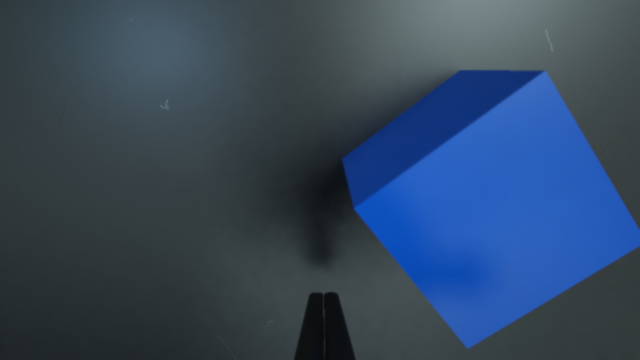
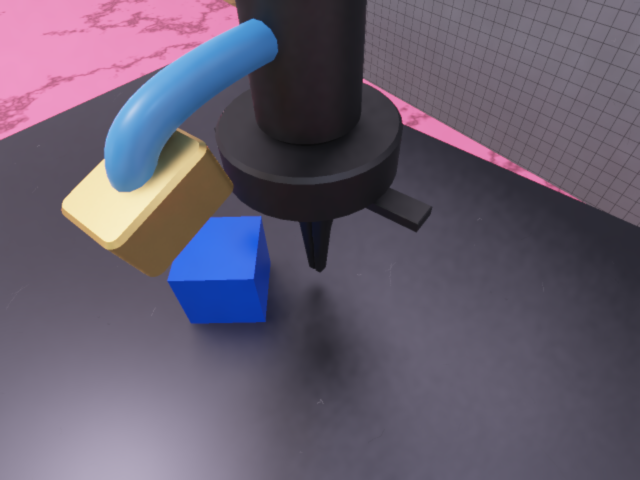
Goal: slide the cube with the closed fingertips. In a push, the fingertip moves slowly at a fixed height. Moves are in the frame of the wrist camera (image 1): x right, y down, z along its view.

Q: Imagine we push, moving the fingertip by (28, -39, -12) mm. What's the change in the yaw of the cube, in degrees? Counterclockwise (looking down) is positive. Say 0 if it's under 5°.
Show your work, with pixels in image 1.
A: The push goes from (323, 299) to (417, 182).
In image 1, it goes mostly up.
The center of mass is at (463, 192). Projected to the push's height, it's at (450, 180).
The push's line passes left of the center of mass.
Pushing up, left of the center of mass, turns it clockwise.
Answer: -10
